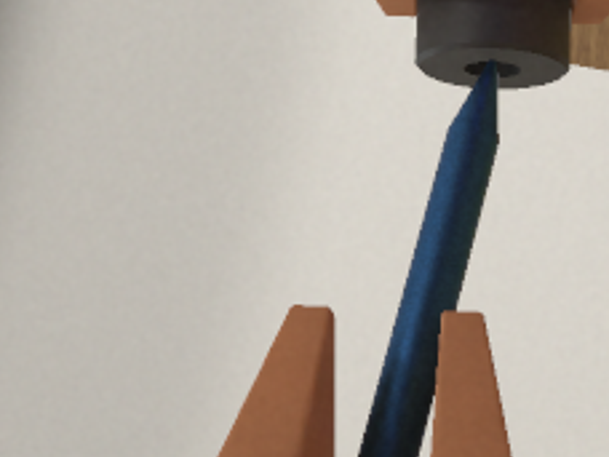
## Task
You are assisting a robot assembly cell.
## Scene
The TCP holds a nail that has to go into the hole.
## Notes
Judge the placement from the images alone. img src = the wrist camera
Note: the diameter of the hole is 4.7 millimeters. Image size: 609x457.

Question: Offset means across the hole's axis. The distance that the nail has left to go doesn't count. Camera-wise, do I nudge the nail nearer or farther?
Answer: farther
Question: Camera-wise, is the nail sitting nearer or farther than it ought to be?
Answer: nearer
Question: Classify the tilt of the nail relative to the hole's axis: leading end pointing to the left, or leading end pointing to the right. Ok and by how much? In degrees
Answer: 13° right
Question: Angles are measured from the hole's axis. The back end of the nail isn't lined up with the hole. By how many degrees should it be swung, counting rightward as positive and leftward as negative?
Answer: +13°
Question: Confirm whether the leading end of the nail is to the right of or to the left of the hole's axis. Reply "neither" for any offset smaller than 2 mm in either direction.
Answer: neither
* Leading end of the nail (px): (493, 60)
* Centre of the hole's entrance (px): (492, 69)
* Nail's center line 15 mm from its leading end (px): (441, 254)
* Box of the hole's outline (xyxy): [463, 61, 521, 77]
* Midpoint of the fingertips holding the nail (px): (387, 396)
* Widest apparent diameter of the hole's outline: 57 px
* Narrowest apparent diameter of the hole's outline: 16 px
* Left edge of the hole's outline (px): (463, 68)
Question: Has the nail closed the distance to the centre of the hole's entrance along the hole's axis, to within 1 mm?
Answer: Yes
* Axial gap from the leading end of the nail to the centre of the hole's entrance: 0.2 mm
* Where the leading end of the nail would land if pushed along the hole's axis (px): (493, 57)
